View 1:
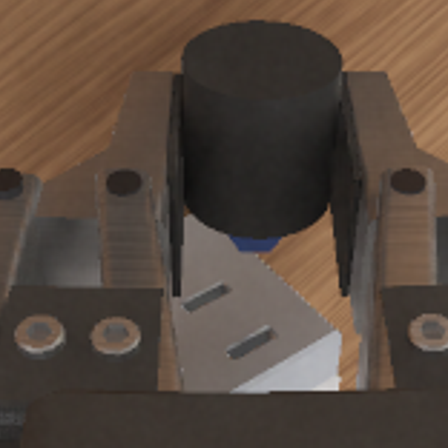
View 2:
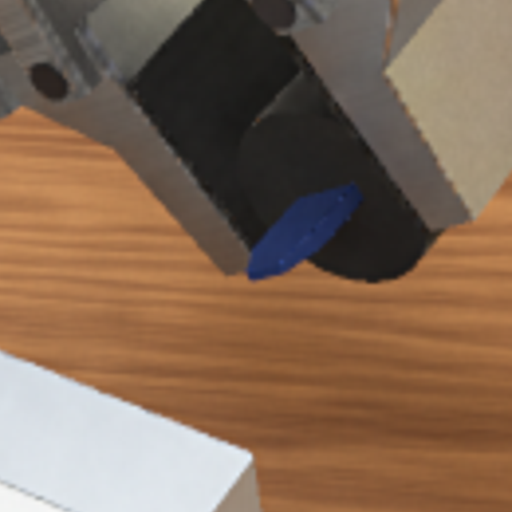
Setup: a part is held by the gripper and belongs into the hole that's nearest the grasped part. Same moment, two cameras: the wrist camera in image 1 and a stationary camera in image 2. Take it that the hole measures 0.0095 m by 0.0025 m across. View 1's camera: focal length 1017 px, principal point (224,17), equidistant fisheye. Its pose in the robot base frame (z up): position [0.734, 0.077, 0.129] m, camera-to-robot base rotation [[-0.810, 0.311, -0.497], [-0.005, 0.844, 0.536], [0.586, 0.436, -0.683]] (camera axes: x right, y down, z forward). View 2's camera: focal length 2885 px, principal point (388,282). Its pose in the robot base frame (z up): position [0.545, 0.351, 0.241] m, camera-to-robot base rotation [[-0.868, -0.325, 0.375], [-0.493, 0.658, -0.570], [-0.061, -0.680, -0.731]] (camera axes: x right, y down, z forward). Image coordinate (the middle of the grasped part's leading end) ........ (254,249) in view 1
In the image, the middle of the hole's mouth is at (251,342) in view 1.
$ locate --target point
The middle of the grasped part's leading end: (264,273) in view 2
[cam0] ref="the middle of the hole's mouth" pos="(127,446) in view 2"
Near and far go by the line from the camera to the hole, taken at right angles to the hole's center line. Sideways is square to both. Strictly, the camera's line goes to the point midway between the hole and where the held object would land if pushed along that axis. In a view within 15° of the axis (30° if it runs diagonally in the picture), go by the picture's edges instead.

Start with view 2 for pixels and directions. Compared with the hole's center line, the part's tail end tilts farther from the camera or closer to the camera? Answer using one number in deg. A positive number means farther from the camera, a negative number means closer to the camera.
1

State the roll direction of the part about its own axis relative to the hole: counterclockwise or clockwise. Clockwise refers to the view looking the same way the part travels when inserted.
Clockwise
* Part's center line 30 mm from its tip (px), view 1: (260,99)
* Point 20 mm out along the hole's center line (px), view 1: (253,267)
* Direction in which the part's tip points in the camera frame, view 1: [-0.01, 0.87, 0.49]
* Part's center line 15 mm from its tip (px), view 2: (346,181)
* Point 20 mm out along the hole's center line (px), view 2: (240,303)
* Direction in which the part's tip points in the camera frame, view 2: [-0.52, 0.62, -0.58]
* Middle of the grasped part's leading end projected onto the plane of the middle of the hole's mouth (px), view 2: (128,446)
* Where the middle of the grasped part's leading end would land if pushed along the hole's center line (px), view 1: (251,342)

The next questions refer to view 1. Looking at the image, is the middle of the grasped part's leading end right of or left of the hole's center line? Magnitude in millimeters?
Right, 0.1 mm
